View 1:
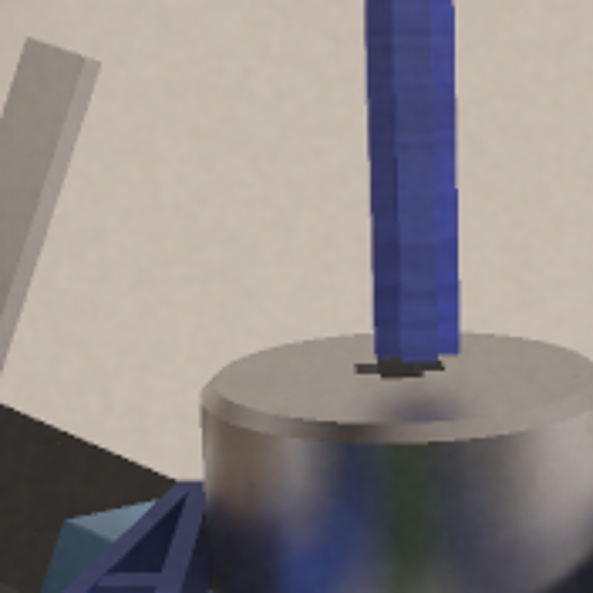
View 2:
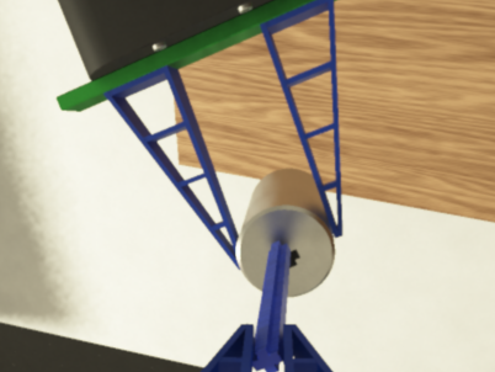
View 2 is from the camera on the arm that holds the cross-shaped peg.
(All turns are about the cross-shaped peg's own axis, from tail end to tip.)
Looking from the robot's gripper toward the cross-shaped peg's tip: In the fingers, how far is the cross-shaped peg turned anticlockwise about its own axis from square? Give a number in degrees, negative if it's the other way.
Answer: 26.0

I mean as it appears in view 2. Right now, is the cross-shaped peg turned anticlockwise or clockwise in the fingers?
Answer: anticlockwise

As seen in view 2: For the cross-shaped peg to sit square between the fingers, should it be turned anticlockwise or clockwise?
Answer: clockwise
